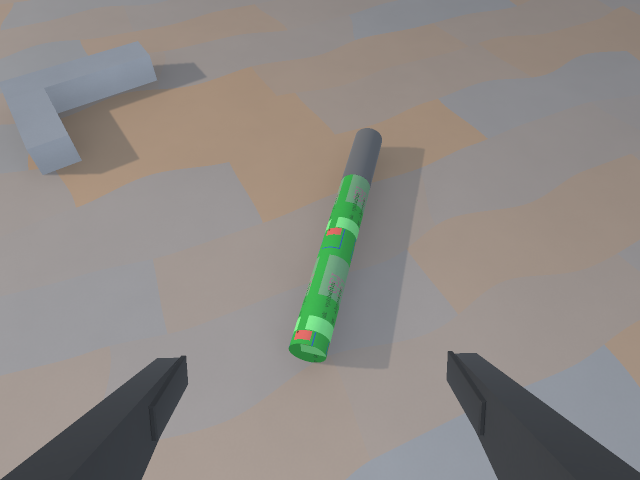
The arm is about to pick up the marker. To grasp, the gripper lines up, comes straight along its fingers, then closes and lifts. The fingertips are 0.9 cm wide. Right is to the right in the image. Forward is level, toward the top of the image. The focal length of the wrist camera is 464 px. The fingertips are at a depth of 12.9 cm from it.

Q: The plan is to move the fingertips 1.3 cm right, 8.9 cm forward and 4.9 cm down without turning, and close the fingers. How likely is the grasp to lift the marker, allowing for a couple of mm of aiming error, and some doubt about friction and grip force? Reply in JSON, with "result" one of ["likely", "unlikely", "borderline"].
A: {"result": "borderline"}

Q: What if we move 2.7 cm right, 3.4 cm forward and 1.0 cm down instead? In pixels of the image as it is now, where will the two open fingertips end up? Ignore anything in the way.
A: [291, 286] and [502, 283]

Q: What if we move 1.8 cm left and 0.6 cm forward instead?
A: [128, 348] and [380, 344]

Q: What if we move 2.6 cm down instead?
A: [205, 402] and [429, 399]

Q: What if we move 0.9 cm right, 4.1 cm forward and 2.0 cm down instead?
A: [245, 284] and [441, 281]

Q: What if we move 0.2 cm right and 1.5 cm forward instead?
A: [201, 322] and [443, 318]

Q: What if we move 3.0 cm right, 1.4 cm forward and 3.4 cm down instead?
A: [300, 372] and [503, 368]

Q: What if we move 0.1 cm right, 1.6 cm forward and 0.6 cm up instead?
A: [198, 307] and [446, 303]

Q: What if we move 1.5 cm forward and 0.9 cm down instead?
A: [202, 336] and [432, 332]
